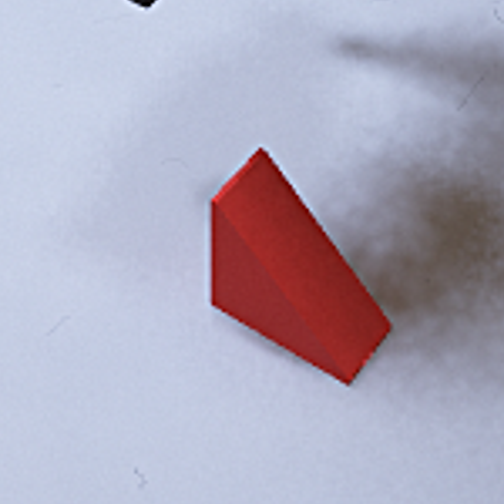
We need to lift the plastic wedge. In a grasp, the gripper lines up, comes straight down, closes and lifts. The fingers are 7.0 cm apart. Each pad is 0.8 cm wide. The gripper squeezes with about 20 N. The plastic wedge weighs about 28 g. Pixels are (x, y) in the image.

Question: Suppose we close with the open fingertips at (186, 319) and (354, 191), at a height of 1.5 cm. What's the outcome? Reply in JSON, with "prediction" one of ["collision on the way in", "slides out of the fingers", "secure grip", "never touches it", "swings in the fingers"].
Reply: {"prediction": "secure grip"}
